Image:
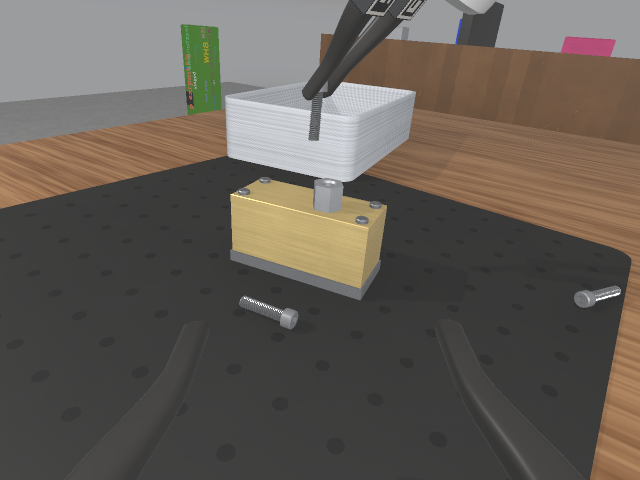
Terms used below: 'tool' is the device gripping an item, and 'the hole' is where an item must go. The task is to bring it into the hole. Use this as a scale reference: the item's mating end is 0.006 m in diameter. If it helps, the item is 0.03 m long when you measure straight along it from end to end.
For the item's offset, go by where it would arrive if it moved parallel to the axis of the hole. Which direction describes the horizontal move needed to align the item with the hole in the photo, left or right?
Right

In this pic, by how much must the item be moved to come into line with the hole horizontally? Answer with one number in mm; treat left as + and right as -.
-10 mm

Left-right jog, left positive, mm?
-10 mm

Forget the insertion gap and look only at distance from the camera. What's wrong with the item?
Too far from the camera.

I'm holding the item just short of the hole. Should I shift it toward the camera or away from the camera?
I should shift it toward the camera.

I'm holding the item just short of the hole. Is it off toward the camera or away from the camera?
It's off away from the camera.
